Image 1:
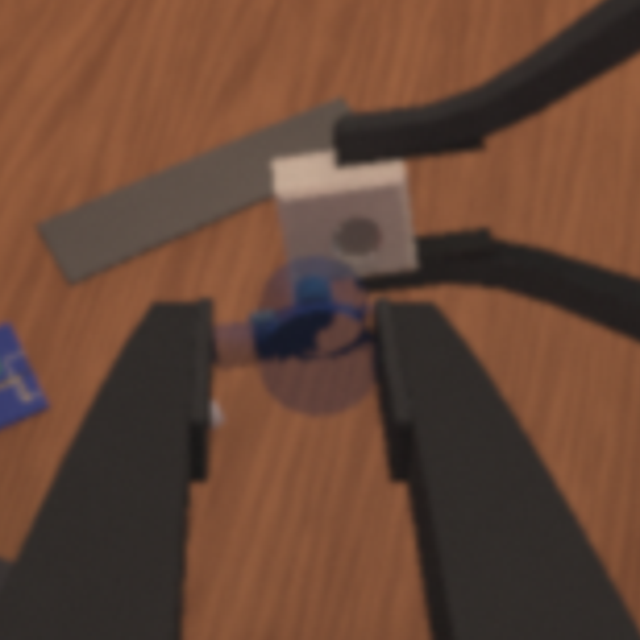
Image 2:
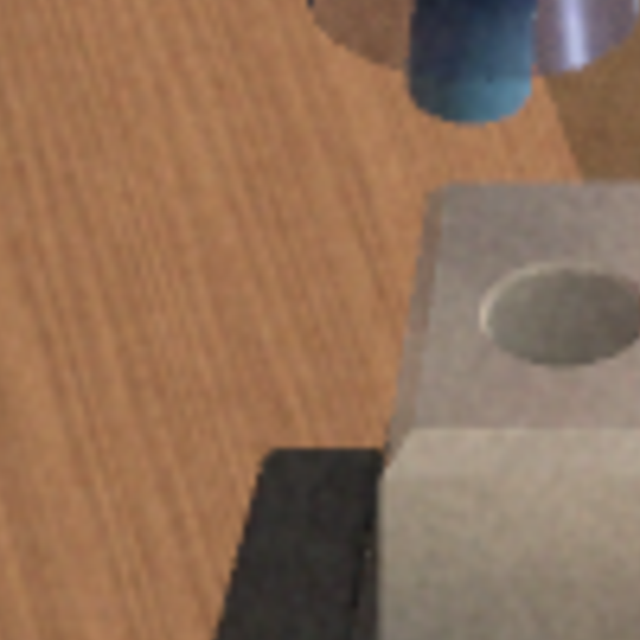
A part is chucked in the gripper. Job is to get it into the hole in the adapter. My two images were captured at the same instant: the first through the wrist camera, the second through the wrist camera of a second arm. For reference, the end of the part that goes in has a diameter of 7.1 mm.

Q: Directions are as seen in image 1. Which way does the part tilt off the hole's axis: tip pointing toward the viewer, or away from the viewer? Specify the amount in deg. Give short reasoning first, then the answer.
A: If it were straight, the part would be seen about 29° from end-on
It's seen about 25° from end-on
Its back end leans 29 - 25 = 4° toward the viewer, so its tip points away from the viewer
=> 4° away

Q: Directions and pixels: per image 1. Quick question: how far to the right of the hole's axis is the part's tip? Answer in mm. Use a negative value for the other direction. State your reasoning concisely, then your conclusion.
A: Tip at [312, 292], hole at [357, 239]
Gap along the axis ≈ 6.6 mm
Pushed straight in, it lands at [310, 275]
Its miss has a component of 51.1 px to the left
Scale that way ≈ 5.61 px/mm
Offset = 51.1 / 5.61 = 9.1 mm
=> -9.1

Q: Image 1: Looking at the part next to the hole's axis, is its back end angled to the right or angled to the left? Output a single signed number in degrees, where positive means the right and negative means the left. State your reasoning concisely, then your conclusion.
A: Tip at [312, 292]
20 mm back along its center line: [317, 345]
If it were straight, that would be at [317, 351]
The difference has a component of 1.2 px to the right
At about 6.23 px/mm, that's 1.2 / 6.23 = 0.2 mm
Its back end leans asin(0.2 / 20) = 1° that way, so its tip points to the left
=> 1

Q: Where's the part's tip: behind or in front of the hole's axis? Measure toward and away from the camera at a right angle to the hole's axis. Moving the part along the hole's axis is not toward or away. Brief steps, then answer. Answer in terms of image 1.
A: Image 1: tip at [312, 292], hole at [357, 239]
Image 2: tip at [468, 91], hole at [565, 311]
Let g be the gap along the axis, d the offset away from image 1's camera, and s the offset to the right in image 1
s ≈ -9.1 mm
In image 1 it looks 7.9 mm out along the axis: 0.44 g + 0.89 d + 0.04 s = 7.9
In image 2 it looks 10.6 mm out along the axis: 0.84 g + 0.02 d - 0.54 s = 10.6
Solving: g = 6.6 mm, d = 6.0 mm
=> behind
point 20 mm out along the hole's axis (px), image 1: [366, 292]
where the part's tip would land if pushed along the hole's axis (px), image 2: [467, 207]
